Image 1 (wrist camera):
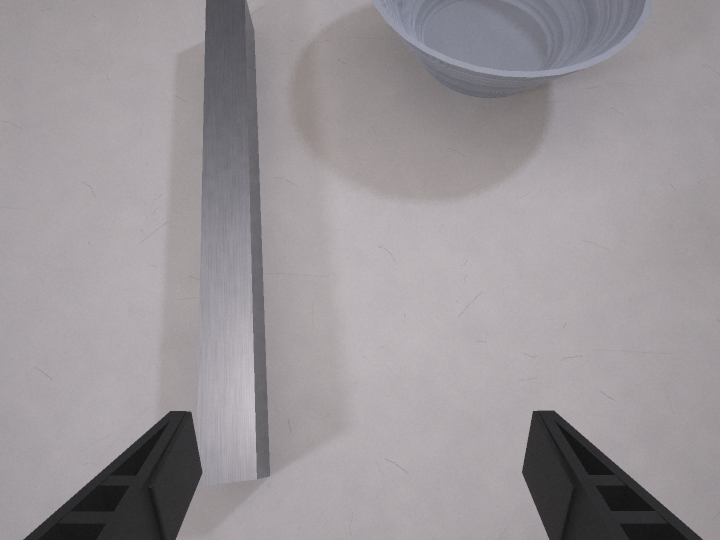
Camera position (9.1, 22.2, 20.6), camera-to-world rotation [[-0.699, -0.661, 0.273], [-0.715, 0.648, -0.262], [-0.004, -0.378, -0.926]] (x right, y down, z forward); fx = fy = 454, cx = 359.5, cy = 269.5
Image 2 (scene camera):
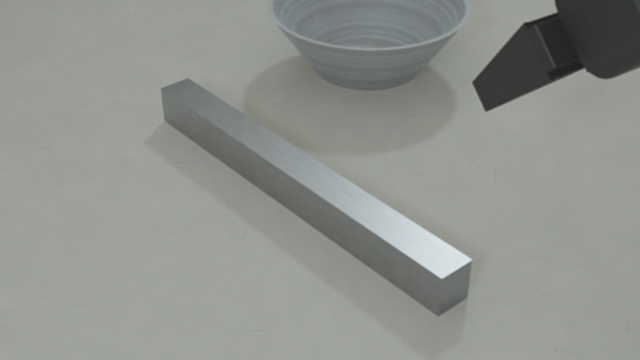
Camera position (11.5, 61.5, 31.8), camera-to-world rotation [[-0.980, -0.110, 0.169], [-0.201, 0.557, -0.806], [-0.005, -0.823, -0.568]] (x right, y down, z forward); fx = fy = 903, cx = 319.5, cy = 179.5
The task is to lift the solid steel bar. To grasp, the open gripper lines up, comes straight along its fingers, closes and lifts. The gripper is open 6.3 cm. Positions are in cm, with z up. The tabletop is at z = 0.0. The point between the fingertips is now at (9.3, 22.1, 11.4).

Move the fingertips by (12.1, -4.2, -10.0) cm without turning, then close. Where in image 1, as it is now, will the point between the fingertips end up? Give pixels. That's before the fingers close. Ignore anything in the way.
(251, 197)

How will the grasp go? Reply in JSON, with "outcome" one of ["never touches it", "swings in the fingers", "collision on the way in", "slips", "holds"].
{"outcome": "holds"}

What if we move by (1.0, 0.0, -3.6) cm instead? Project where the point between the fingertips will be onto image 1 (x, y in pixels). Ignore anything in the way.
(334, 416)

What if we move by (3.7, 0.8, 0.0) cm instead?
(208, 336)

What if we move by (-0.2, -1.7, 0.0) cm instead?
(426, 385)

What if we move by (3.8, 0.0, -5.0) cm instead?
(278, 355)
